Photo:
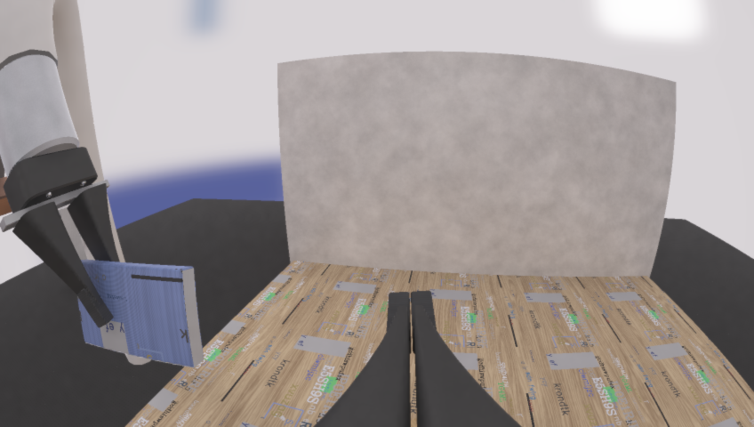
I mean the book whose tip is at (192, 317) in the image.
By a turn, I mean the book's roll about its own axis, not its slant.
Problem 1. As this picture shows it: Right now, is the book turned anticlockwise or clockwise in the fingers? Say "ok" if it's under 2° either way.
Clockwise
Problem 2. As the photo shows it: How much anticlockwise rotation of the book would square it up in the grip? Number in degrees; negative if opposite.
+17.8
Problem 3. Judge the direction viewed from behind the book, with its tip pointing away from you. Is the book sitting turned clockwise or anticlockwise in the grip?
Anticlockwise
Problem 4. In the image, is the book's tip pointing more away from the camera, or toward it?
Toward
